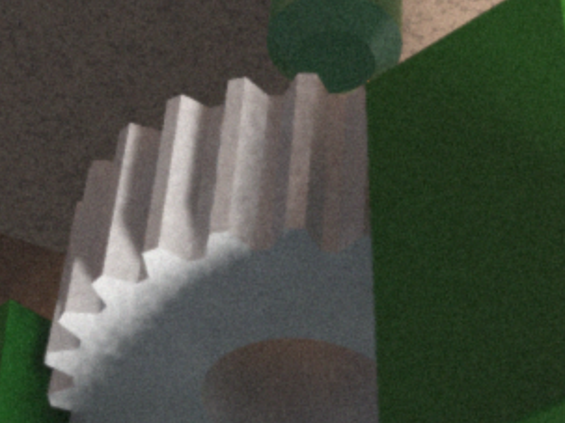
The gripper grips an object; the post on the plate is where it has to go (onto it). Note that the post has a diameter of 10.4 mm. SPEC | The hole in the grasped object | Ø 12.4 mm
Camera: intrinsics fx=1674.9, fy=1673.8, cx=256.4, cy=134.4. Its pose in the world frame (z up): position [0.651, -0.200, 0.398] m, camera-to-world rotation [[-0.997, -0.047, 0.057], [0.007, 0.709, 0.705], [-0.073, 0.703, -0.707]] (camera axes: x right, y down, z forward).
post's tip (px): [333, 62]
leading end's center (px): [309, 246]
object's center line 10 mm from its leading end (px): [302, 364]
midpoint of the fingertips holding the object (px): [290, 263]
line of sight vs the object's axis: 49°
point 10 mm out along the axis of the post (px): [327, 156]
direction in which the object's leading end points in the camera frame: [0.07, -0.70, 0.71]
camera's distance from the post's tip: 12.7 cm
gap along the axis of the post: 18 mm
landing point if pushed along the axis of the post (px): [322, 67]
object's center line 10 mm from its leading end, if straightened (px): [302, 364]
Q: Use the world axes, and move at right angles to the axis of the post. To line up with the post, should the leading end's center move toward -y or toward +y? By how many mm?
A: -y, 1 mm
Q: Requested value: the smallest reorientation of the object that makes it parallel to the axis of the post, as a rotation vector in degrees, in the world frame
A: [0, 0, 0]
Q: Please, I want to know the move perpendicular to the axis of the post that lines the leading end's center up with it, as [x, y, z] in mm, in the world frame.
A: [-0.8, -0.6, 0.0]
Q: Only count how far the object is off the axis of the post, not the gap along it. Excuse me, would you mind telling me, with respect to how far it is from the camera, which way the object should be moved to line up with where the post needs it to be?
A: Nearer the camera
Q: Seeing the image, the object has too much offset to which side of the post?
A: The left
